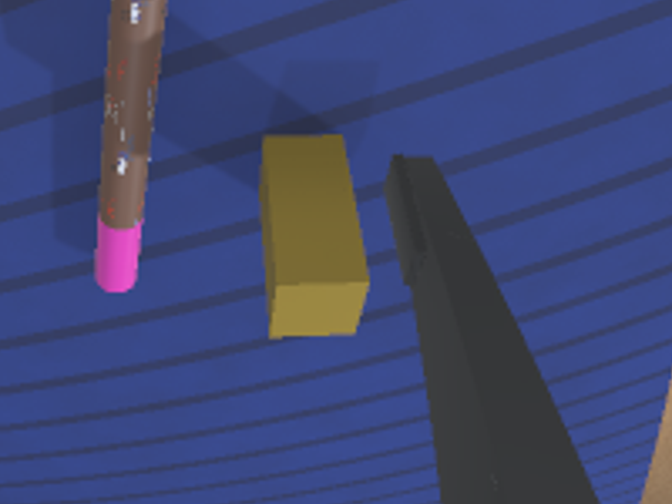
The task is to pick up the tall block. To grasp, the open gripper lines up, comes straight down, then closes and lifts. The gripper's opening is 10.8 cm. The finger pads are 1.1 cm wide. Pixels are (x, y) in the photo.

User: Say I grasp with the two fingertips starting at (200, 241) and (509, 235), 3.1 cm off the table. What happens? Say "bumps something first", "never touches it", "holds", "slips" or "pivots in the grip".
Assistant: holds
